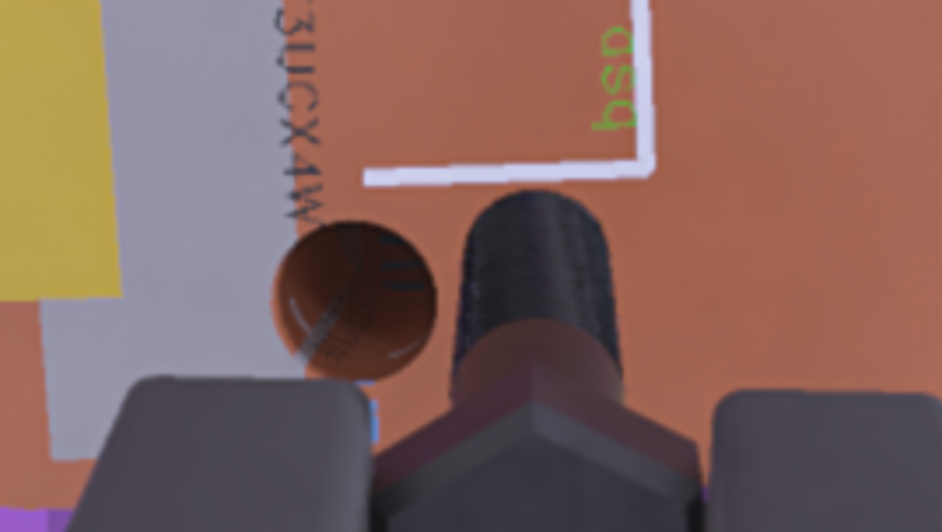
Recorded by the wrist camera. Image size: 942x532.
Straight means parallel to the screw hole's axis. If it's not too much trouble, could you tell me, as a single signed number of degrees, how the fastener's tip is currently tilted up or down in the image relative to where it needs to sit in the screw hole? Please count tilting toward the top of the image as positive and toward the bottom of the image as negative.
+5°
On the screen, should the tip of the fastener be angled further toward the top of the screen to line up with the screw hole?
No
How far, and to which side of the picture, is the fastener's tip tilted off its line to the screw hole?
3° to the left
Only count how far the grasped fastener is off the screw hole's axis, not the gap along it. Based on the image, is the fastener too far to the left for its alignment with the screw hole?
No
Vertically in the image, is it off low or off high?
High
